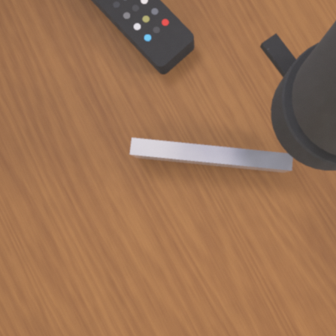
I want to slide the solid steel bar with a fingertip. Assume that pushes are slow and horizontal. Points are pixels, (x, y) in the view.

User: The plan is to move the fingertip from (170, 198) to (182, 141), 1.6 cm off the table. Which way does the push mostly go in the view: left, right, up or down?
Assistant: up

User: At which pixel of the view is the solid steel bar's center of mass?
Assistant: (211, 155)

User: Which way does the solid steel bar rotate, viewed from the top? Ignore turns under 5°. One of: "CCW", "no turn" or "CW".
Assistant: CW
